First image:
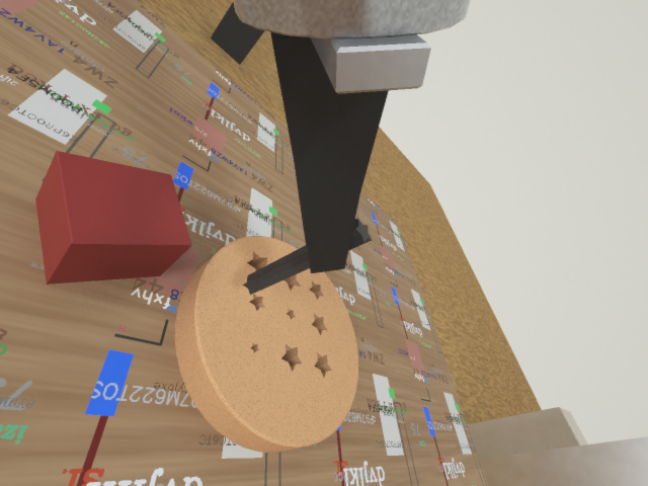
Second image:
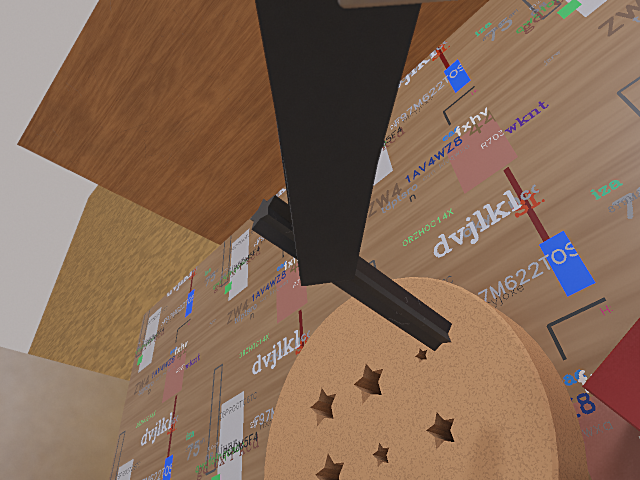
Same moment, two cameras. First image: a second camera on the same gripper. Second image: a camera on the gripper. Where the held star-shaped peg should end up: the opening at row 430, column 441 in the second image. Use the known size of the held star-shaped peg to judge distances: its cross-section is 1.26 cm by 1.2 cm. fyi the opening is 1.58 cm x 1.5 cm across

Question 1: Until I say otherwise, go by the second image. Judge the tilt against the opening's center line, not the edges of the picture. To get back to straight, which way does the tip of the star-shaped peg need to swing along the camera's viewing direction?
Away from the camera
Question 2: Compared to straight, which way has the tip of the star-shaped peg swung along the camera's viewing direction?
Toward the camera
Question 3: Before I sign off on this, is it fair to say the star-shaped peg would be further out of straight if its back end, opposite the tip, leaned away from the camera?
Yes
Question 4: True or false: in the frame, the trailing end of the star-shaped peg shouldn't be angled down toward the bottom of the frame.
False
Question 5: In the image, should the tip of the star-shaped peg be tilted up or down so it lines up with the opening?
up
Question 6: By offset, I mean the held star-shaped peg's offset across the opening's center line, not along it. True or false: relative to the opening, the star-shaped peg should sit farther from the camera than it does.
True
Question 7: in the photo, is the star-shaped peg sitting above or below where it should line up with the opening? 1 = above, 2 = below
1
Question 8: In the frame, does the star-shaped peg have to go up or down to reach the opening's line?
It has to go down in the frame.
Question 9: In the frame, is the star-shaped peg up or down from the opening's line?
It's up from the line in the frame.
